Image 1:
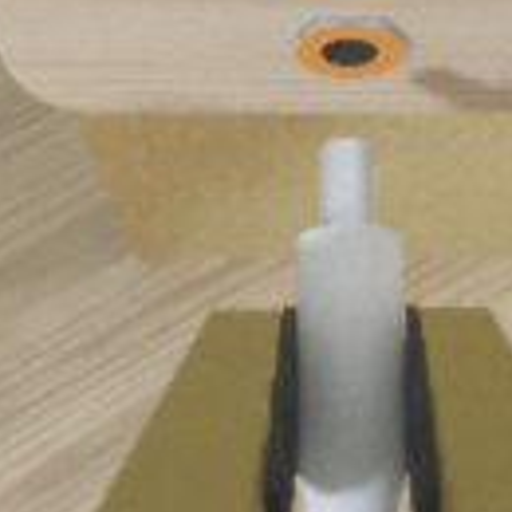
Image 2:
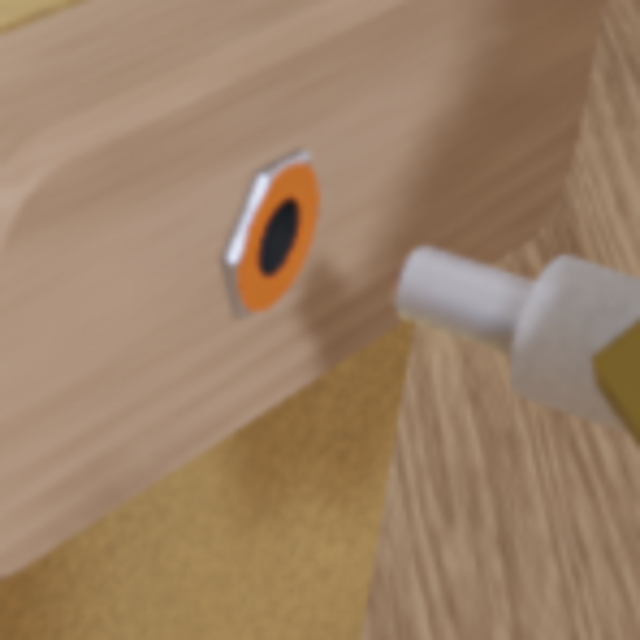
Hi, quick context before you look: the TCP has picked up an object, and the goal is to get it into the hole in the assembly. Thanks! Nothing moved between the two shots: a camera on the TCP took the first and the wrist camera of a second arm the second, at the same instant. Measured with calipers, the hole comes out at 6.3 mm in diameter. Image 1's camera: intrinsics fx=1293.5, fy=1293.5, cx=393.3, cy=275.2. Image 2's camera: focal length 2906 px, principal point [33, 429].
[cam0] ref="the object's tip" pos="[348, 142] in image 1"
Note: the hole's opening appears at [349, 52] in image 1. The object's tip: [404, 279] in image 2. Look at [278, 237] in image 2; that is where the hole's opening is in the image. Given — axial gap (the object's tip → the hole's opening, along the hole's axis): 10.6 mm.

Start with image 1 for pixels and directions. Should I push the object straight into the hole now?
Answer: Yes. It's lined up and straight, so push it straight in.
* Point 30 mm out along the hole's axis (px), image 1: [351, 323]
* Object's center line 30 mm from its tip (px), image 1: [351, 428]
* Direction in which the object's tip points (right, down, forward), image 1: [-0.02, -0.94, 0.33]
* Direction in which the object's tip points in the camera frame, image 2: [-0.83, -0.32, 0.46]
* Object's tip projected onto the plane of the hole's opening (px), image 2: [277, 235]
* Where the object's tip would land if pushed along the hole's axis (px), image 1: [347, 51]
